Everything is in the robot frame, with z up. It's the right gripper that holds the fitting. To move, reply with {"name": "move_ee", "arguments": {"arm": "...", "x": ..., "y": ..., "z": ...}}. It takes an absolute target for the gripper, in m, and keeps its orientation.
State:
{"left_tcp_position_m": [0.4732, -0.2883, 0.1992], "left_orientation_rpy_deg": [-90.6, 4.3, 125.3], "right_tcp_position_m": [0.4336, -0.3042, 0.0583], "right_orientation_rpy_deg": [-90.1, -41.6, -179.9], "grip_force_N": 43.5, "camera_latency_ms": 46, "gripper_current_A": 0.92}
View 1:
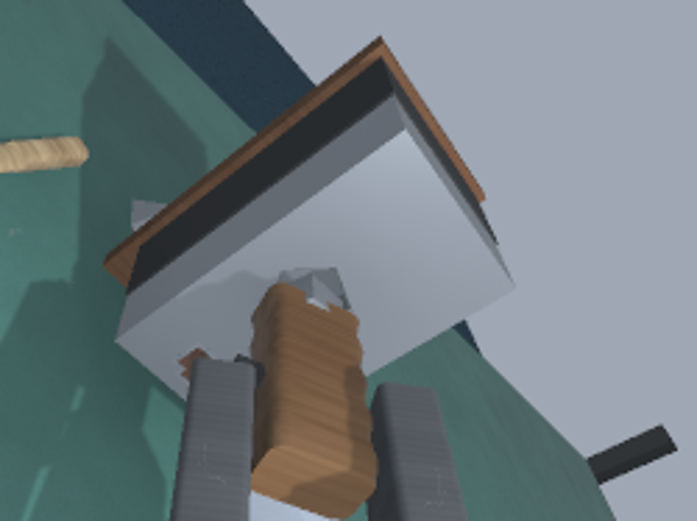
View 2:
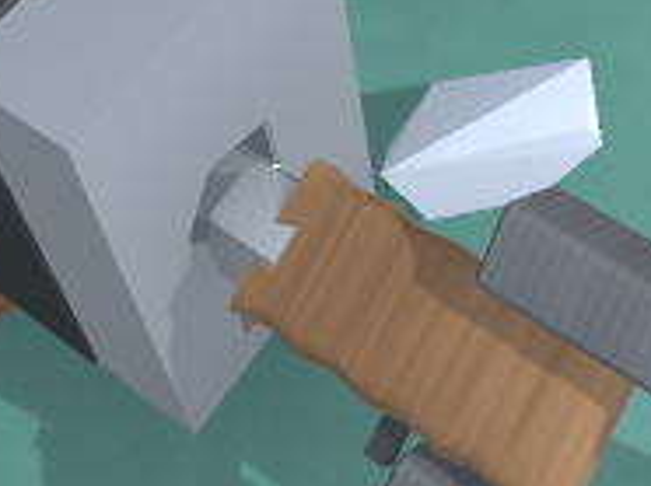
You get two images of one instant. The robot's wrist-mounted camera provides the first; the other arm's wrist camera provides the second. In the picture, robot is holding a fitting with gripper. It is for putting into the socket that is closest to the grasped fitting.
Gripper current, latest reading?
0.92 A
